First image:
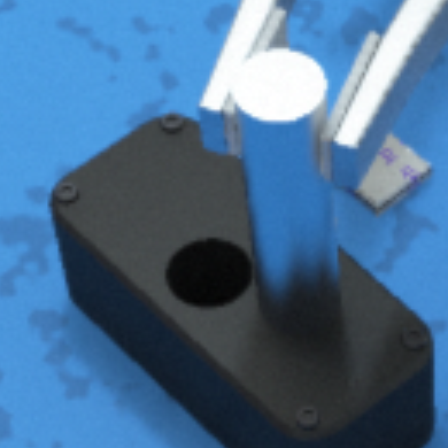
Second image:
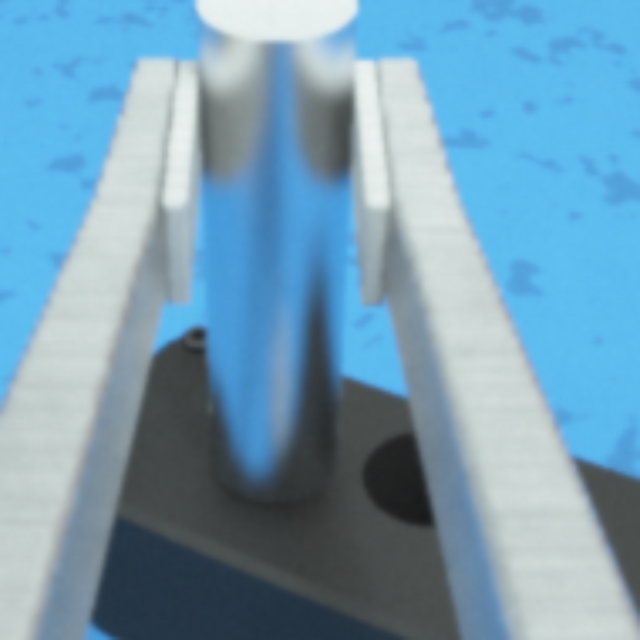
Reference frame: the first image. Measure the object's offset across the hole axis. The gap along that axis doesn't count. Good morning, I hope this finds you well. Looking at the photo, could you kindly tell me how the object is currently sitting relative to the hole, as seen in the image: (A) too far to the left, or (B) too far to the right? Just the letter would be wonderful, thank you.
B
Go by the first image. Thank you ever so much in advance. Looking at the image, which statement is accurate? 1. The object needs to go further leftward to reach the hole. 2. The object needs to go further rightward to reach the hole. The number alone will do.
1
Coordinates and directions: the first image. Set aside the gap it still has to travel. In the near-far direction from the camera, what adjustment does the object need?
Move it farther from the camera.
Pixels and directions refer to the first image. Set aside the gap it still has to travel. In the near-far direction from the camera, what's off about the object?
It's too near the camera.
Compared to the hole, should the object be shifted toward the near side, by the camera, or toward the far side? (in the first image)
Toward the far side, 11.2 mm.
